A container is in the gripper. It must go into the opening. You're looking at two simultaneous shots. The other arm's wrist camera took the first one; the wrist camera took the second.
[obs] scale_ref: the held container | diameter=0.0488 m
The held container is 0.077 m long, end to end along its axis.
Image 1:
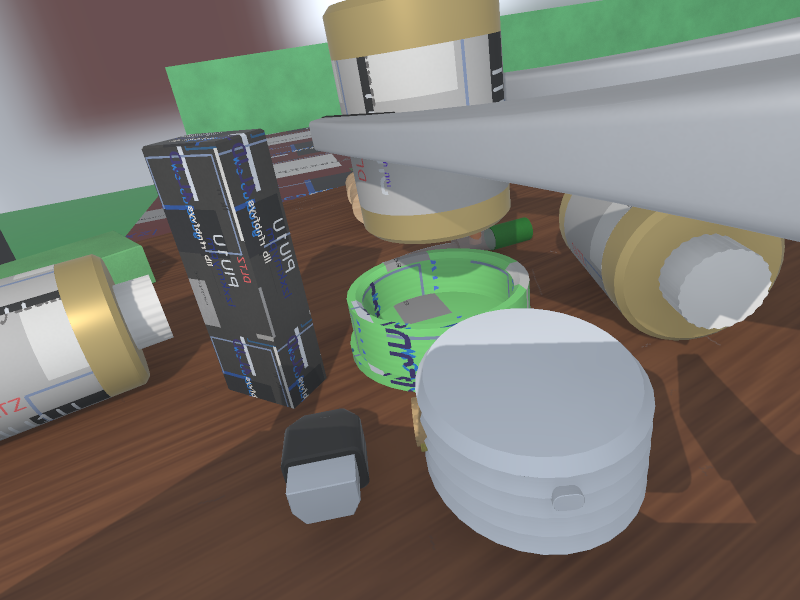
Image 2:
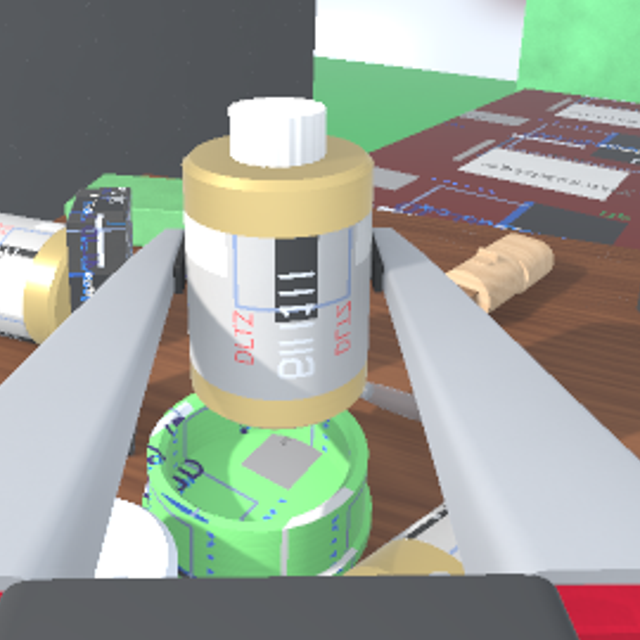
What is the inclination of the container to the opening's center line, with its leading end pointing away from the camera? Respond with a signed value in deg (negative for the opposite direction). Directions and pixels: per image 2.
0
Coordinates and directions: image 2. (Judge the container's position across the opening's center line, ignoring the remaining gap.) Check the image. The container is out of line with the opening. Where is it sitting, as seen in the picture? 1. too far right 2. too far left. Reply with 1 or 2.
1
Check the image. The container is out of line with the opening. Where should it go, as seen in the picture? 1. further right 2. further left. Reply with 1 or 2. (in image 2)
2
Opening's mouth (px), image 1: (436, 282)
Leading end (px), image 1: (436, 217)
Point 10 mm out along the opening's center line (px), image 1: (432, 256)
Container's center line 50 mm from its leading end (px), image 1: (415, 54)
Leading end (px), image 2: (279, 376)
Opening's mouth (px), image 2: (258, 443)
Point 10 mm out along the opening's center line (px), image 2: (258, 413)
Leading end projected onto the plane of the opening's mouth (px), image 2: (277, 442)
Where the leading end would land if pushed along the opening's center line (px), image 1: (443, 276)
